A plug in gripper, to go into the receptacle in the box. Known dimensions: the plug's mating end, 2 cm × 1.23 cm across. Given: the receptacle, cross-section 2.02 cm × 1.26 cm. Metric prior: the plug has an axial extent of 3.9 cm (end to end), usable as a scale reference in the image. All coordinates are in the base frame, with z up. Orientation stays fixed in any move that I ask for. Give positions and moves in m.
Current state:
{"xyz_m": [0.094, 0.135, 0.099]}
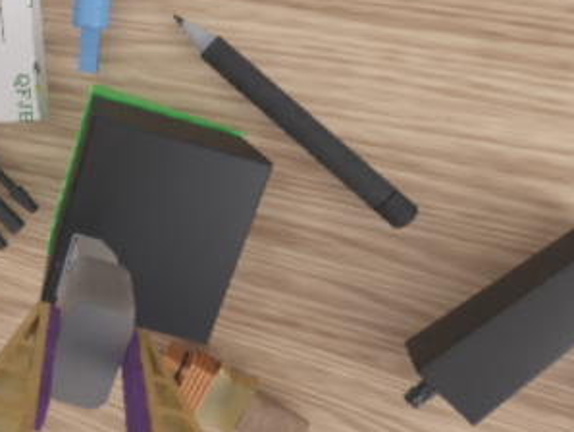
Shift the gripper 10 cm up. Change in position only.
[0.000, 0.000, 0.100]
